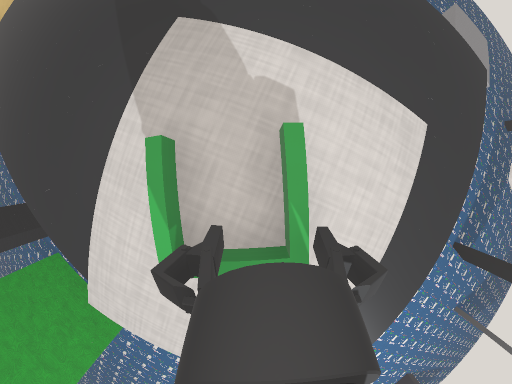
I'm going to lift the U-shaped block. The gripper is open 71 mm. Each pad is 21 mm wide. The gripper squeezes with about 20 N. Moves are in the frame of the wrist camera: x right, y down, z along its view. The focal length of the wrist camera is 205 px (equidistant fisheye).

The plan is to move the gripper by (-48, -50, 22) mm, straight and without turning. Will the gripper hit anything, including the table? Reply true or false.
true

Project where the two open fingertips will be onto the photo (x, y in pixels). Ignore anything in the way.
(175, 174) and (253, 174)

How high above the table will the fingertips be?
3 mm
